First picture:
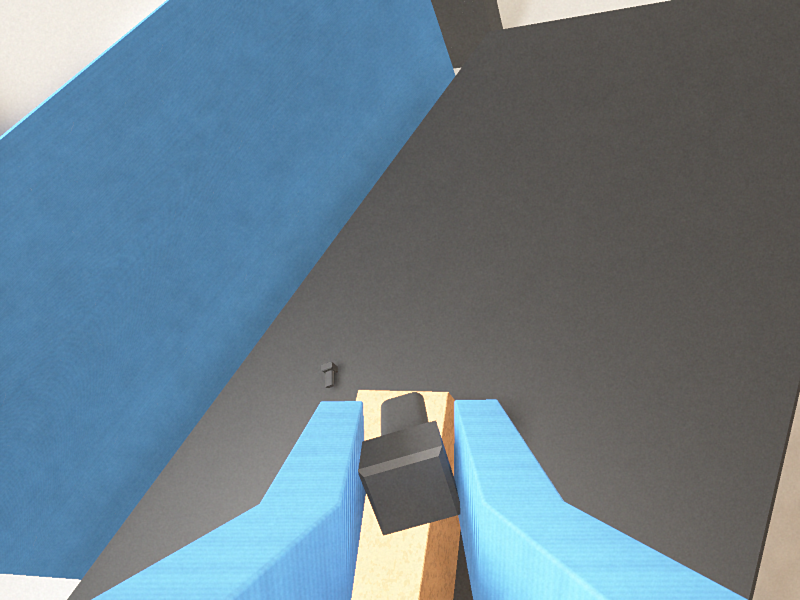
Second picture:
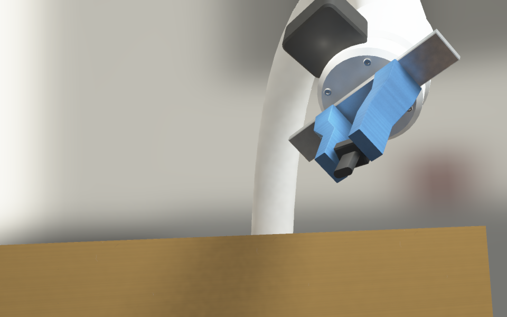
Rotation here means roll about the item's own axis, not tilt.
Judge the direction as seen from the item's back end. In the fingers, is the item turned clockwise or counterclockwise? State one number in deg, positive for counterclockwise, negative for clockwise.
15.6
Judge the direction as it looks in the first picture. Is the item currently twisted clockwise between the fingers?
no
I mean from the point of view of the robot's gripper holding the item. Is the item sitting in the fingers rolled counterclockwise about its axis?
yes
